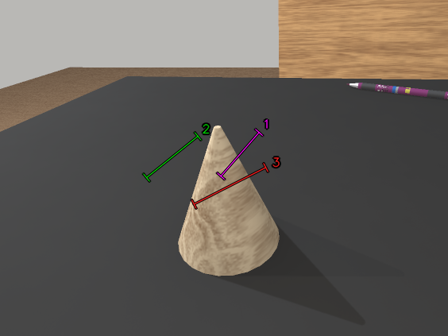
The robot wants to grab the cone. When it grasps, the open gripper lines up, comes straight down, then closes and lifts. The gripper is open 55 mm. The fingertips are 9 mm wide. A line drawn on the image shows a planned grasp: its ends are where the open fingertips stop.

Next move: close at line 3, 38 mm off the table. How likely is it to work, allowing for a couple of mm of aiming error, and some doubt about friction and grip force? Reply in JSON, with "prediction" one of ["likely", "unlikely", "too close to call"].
{"prediction": "likely"}
